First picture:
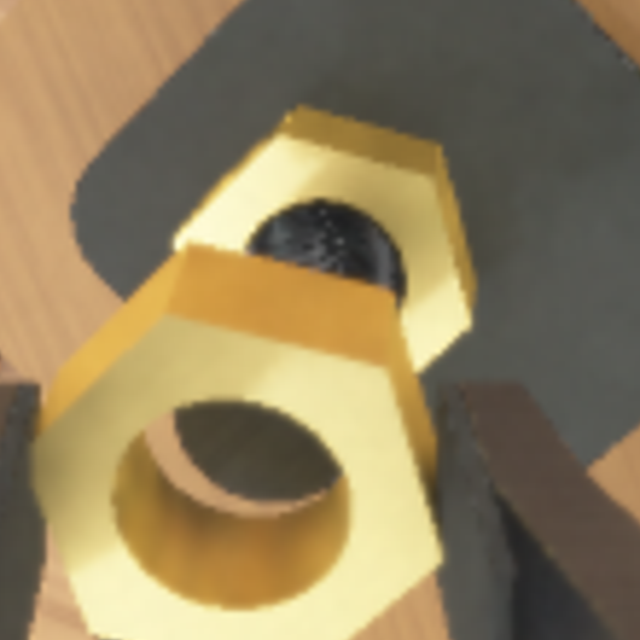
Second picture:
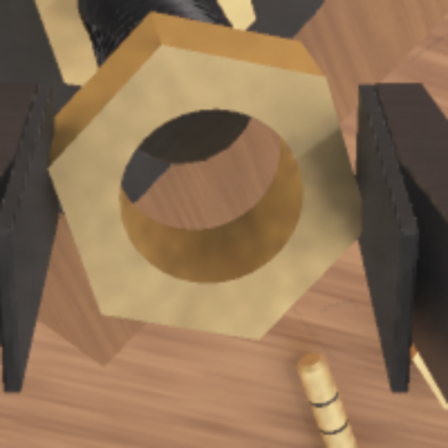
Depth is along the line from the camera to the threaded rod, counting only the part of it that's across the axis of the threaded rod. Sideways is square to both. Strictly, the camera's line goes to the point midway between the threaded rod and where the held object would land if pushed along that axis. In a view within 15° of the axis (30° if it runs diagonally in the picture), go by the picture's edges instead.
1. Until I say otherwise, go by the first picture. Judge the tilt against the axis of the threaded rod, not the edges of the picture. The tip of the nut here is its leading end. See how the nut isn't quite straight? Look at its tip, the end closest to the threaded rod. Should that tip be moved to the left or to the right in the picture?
Right
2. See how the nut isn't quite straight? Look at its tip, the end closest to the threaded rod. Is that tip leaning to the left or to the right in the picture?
Left
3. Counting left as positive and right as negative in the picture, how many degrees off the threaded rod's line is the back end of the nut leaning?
-5°
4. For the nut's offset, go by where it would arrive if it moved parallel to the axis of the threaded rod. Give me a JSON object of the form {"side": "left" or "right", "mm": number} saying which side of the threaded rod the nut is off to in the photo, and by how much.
{"side": "left", "mm": 1.1}
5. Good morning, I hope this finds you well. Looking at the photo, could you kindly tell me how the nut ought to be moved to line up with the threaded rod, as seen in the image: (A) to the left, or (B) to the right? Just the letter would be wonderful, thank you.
B
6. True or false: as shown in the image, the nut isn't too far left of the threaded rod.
False
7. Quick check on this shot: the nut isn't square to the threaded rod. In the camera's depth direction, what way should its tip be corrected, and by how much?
Away from the camera, 3°
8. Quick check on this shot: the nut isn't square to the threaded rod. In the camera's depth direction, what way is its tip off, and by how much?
Toward the camera, 3°
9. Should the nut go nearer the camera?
No
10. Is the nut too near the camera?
Yes
